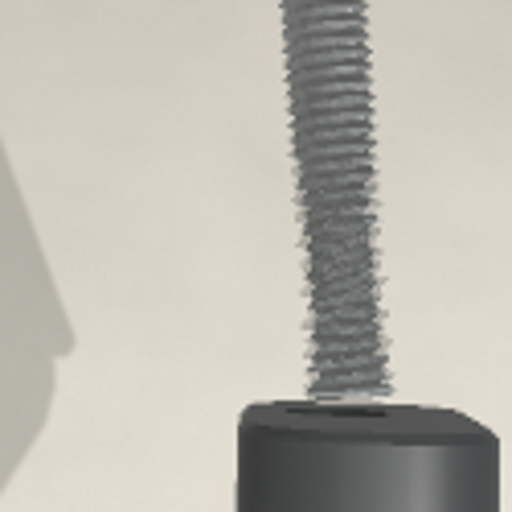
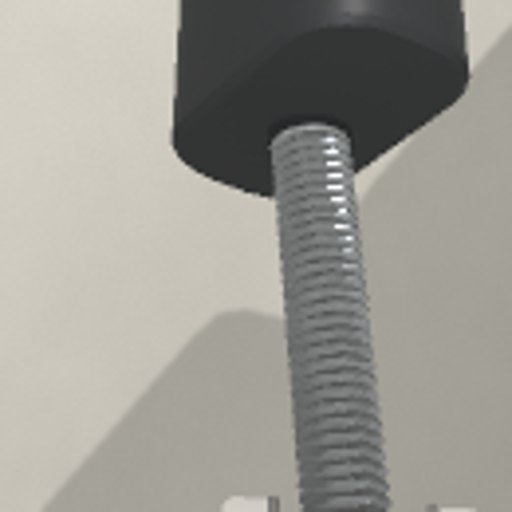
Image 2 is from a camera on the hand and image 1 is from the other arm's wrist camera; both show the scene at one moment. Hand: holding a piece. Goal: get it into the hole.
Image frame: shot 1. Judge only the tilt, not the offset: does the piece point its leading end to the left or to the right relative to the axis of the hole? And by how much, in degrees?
right, 5°
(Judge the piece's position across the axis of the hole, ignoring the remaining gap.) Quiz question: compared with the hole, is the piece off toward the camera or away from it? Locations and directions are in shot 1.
Toward it
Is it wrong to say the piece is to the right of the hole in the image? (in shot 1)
No
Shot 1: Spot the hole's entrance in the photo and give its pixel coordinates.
(337,412)
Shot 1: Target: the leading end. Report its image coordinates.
(350,395)
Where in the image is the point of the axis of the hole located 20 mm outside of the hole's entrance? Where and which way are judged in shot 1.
(341,178)
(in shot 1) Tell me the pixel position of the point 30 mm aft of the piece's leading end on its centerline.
(326,44)
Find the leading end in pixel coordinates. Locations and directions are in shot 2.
(310,142)
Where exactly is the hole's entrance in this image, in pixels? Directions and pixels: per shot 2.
(310,139)
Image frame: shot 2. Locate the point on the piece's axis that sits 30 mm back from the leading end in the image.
(339,444)
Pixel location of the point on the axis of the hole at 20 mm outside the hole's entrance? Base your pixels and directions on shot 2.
(312,323)
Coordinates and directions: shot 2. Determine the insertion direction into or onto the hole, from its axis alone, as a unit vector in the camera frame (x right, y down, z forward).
[0.07, -0.76, 0.65]
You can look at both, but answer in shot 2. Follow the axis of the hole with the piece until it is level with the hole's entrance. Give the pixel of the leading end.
(309,130)
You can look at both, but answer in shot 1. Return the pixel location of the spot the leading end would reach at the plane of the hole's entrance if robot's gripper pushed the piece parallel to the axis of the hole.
(349,413)
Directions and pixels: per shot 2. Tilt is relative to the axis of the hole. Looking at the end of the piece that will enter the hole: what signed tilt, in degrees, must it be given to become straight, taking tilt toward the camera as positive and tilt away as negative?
-3°
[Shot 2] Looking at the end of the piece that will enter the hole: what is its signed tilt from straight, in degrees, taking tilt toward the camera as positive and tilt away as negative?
3°
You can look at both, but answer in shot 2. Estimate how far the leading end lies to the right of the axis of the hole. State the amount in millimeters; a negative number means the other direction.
0.0
